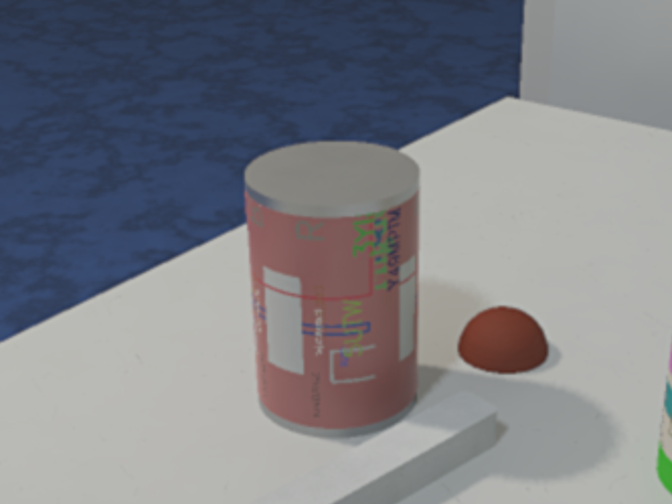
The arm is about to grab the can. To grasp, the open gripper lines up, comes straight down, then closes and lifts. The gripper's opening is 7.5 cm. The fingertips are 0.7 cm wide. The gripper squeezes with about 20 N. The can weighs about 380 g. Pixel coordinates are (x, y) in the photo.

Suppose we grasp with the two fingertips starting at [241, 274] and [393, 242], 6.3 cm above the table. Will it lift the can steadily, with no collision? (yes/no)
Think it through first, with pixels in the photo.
Way in: clear.
The fingers overlap it by 4.7 cm from their tips.
Width at the pads: 6.8 cm
Once gripped, the pads press on it about 15° from head-on.
Weight: about 380 g
Center of mass: [335, 288], 1.7 cm horizontally from the middle of where it's gripped
The pads can hold that.
Answer: yes
